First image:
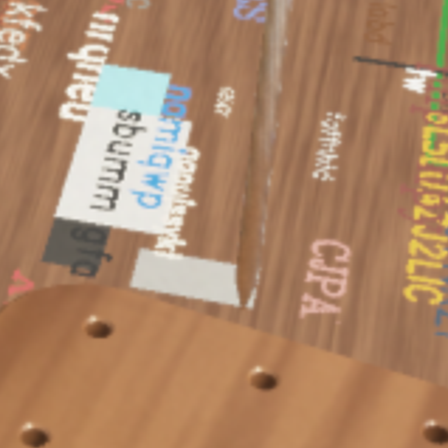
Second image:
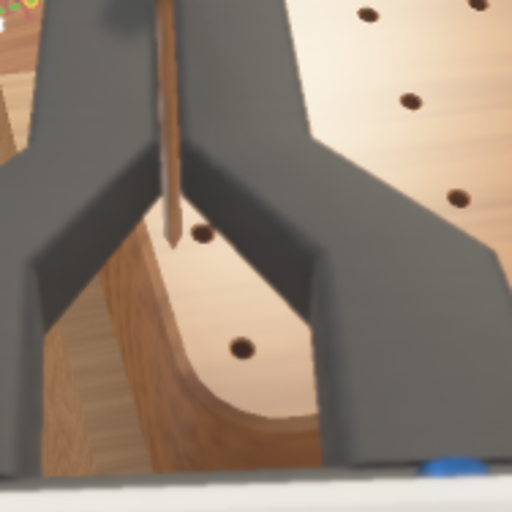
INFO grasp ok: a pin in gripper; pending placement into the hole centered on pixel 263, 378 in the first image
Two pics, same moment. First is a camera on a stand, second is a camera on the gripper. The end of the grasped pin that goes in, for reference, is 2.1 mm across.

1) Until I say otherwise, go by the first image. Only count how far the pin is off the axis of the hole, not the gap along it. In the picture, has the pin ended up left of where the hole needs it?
Yes
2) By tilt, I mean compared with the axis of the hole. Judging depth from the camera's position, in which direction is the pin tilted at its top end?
Away from the camera's position
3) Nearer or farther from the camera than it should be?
farther
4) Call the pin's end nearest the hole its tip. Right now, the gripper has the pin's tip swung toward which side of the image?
Right
